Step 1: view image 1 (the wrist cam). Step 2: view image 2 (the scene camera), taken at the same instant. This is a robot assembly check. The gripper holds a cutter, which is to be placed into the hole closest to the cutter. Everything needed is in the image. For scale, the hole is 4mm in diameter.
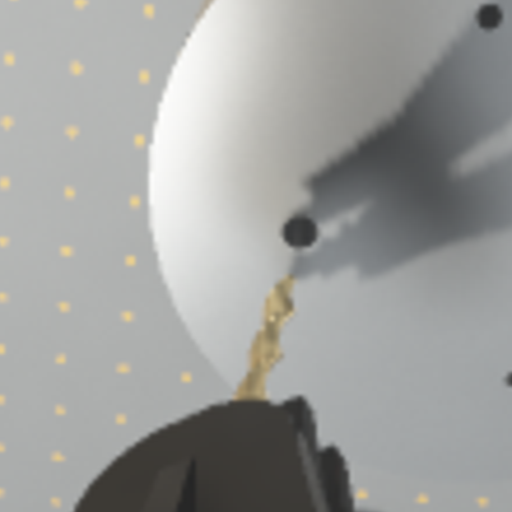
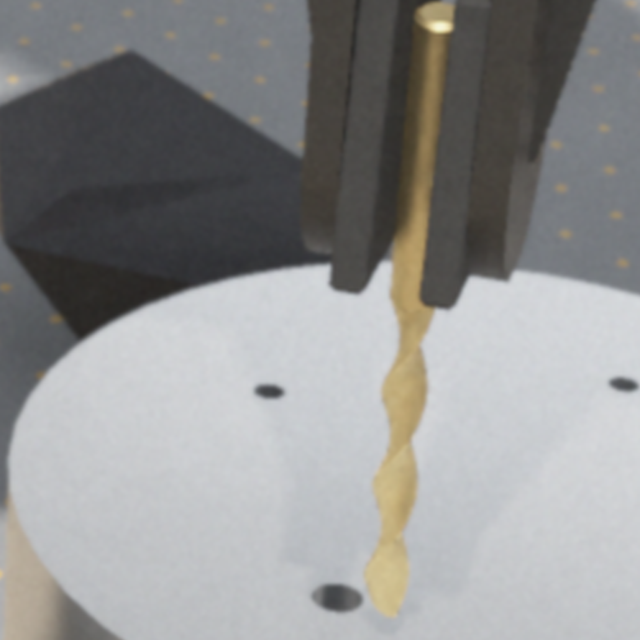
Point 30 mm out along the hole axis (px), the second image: (373, 247)
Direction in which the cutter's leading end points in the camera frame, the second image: [-0.03, 0.81, 0.59]
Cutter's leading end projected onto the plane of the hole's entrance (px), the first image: (287, 274)
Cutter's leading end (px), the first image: (286, 286)

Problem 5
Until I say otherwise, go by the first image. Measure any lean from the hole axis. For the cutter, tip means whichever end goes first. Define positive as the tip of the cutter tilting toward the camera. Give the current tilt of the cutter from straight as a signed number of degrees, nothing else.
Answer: 4

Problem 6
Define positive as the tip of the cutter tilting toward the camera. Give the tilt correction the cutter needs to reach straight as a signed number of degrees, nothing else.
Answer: -4
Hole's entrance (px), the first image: (299, 232)

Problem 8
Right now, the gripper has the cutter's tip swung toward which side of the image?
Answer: Right

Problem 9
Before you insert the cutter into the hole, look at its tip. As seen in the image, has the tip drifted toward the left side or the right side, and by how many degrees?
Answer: The right side, 6 degrees
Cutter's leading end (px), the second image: (383, 603)
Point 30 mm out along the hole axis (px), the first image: (287, 375)

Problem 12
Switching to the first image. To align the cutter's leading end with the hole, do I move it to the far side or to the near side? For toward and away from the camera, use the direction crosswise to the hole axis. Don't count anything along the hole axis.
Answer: Near side
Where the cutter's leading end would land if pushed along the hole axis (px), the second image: (379, 634)
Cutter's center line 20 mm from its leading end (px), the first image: (254, 391)
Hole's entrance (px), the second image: (337, 597)
